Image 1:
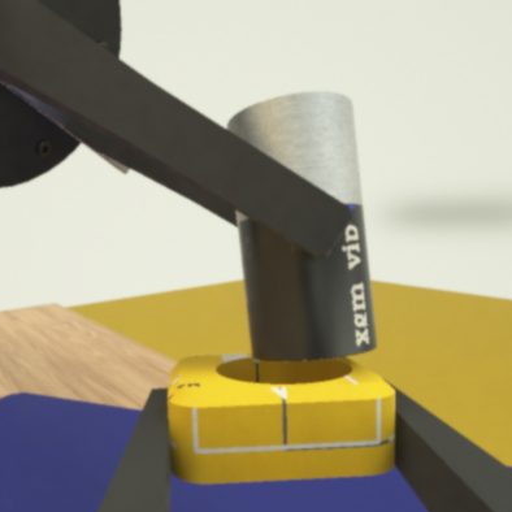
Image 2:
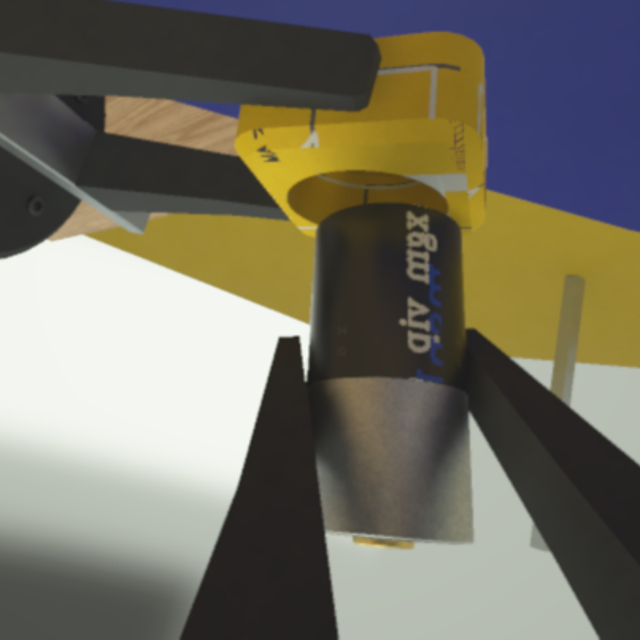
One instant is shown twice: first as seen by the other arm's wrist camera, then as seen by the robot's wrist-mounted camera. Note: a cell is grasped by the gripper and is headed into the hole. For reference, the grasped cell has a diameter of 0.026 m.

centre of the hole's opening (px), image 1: (282, 367)
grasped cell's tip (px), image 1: (313, 352)
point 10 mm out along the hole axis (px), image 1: (281, 320)
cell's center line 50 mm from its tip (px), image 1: (288, 116)
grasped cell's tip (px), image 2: (387, 234)
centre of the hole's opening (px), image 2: (365, 206)
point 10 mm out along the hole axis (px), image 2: (361, 261)
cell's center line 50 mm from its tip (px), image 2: (383, 536)
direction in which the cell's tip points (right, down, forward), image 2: [0.08, -0.92, 0.38]
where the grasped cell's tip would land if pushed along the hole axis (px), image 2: (388, 221)
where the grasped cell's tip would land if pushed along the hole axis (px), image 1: (313, 363)
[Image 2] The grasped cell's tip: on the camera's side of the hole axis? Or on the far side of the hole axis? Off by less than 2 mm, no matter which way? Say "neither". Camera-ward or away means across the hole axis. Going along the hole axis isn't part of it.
far side
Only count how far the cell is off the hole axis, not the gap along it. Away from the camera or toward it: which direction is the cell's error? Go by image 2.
Away from the camera.
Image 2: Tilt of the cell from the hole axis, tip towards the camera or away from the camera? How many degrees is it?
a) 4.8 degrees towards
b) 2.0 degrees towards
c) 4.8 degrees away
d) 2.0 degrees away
c
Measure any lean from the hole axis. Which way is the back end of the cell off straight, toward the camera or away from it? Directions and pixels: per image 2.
Toward the camera, by 4.8°.
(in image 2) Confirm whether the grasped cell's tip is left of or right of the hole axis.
right
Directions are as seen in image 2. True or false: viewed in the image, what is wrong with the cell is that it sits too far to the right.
True
